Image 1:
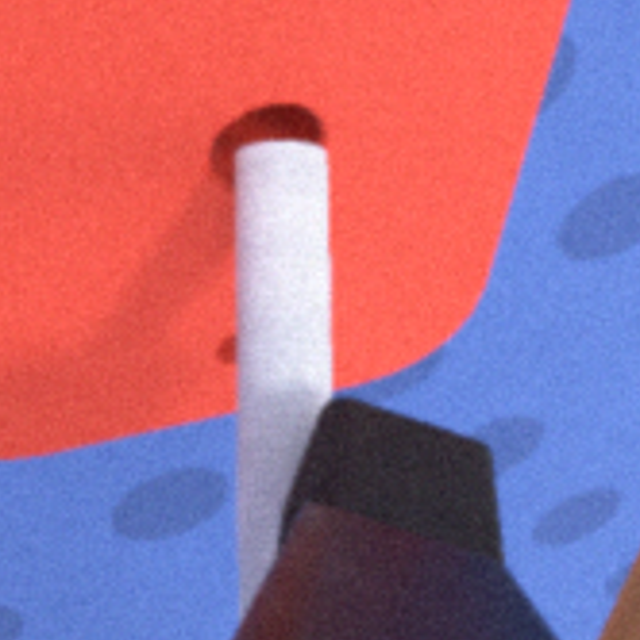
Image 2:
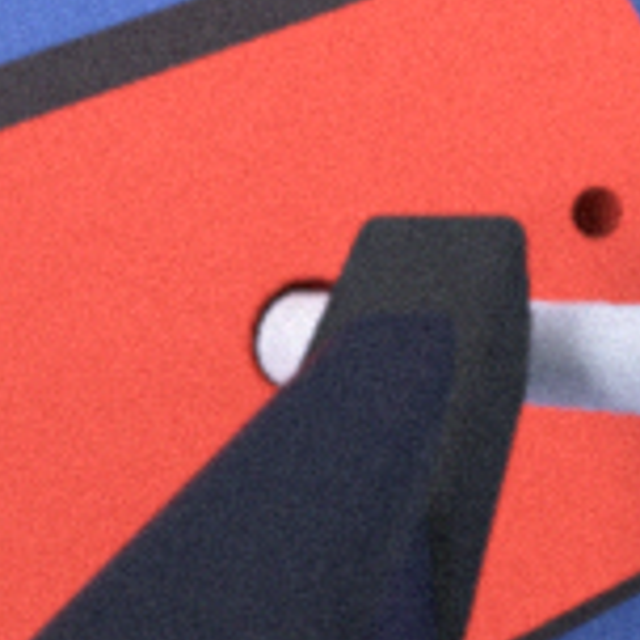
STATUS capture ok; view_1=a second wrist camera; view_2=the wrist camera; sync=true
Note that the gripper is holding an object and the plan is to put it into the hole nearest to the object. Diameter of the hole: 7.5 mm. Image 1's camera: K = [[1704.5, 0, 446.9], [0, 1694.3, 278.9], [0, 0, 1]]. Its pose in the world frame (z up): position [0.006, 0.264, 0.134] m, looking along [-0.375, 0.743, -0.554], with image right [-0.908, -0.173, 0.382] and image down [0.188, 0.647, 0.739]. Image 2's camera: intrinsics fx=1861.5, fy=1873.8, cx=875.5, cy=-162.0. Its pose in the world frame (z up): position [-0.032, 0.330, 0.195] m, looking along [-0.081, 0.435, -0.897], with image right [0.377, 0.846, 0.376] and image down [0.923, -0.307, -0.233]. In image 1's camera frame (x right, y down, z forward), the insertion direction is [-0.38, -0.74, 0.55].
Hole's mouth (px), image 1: (266,149)
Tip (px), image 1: (280,155)
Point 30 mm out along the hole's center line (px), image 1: (445,532)
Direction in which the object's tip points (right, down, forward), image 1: [-0.04, -0.97, 0.23]
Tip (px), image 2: (297,339)
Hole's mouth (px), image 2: (312,336)
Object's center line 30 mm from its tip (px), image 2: (629,358)
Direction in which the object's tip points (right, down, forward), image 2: [-0.80, 0.12, 0.59]
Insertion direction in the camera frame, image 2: [-0.38, 0.23, 0.90]
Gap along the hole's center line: 2 mm
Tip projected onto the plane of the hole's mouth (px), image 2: (295,339)
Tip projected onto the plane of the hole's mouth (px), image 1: (272,137)

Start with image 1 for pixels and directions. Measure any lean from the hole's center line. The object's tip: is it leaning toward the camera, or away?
toward

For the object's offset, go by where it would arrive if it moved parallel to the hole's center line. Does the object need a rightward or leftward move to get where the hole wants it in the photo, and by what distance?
Leftward, 1 mm

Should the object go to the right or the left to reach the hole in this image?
The left

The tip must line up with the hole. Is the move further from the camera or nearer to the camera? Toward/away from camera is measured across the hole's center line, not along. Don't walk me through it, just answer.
Further

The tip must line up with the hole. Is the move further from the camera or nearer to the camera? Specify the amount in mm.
Further, 1 mm

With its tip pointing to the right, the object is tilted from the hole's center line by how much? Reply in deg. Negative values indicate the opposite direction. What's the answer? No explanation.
23

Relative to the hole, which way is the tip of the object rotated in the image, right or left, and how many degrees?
Right, 23 degrees

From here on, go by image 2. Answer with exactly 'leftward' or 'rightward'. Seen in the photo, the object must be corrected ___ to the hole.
rightward

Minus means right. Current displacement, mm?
1 mm
